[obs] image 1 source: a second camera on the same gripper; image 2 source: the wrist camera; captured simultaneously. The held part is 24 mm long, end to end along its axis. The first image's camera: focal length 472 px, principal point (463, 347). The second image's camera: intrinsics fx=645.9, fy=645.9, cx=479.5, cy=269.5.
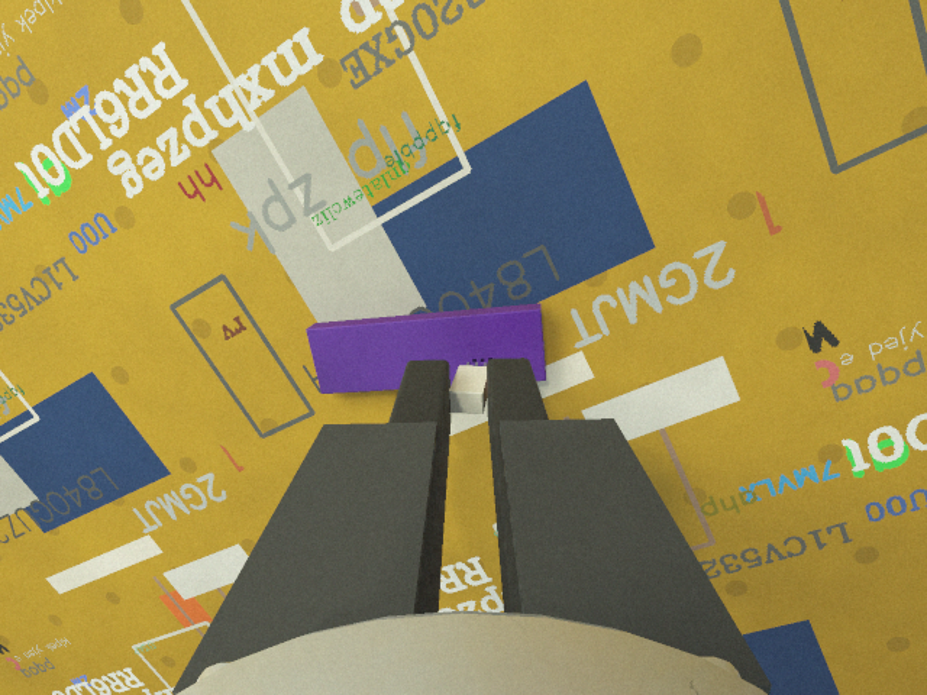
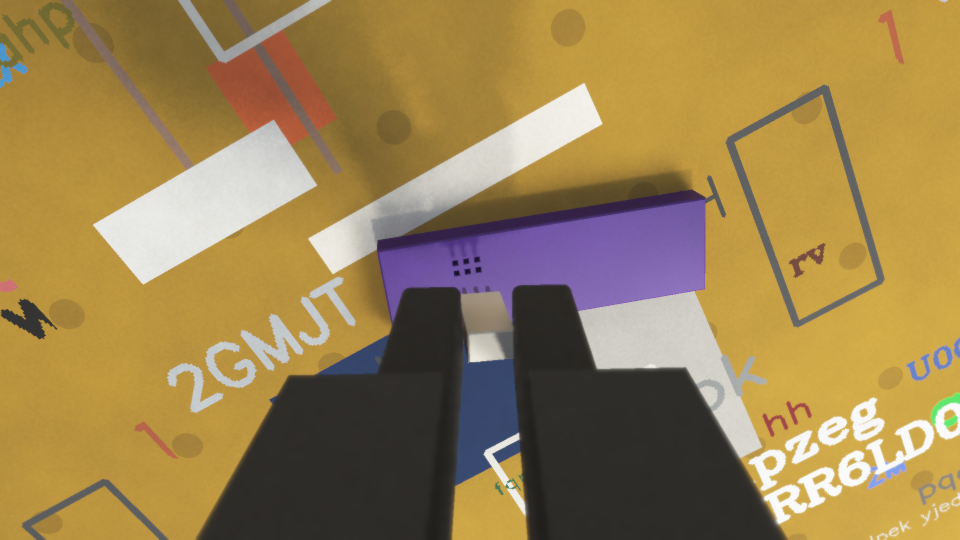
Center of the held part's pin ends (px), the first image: (477, 367)

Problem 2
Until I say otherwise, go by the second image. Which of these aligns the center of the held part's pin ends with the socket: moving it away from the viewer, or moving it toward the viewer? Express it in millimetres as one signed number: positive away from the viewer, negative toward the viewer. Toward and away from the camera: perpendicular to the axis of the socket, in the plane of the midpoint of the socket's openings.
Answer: -2.8
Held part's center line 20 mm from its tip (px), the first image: (468, 396)

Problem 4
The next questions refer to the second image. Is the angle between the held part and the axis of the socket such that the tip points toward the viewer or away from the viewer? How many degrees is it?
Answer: 0 deg
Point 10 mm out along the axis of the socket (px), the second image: (471, 283)
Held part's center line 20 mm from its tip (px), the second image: (488, 335)
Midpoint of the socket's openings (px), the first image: (483, 364)
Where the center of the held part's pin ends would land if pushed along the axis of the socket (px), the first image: (480, 356)
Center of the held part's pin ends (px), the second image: (475, 293)

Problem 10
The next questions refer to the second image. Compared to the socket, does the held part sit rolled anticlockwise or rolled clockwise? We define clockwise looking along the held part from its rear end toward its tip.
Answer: Clockwise
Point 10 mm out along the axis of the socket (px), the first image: (479, 376)
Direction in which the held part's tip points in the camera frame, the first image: [0.14, -0.33, 0.93]
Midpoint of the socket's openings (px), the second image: (466, 266)
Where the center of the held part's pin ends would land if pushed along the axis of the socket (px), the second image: (470, 277)

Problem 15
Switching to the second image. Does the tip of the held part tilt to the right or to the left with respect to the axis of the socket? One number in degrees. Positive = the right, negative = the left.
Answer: 0
